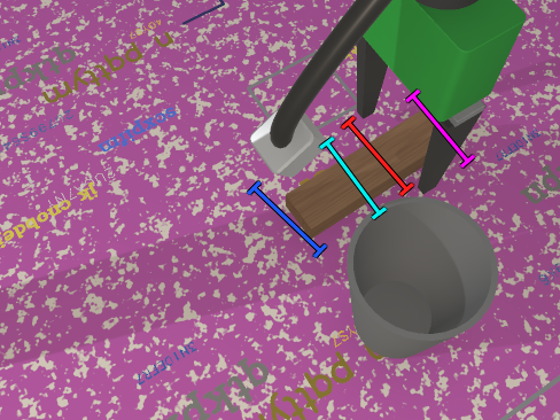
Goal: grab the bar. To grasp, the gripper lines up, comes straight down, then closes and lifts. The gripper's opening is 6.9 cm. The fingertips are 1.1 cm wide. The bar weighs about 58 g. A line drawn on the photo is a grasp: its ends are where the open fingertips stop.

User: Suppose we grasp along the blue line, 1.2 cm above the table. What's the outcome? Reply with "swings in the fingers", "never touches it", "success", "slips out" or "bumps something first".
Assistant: slips out
